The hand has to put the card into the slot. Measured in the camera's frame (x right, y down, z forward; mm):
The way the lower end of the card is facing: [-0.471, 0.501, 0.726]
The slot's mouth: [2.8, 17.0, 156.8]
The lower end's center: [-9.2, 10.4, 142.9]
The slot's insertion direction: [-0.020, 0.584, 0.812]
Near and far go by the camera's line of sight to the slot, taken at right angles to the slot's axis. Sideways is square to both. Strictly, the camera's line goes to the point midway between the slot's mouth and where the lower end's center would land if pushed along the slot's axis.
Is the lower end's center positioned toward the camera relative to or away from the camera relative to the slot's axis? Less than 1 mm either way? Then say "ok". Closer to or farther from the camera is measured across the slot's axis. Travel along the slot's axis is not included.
toward
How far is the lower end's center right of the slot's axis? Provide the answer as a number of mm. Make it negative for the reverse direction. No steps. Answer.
-12.3
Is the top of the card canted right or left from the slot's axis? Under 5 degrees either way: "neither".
right
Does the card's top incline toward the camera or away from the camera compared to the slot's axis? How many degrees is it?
toward, 1 degree
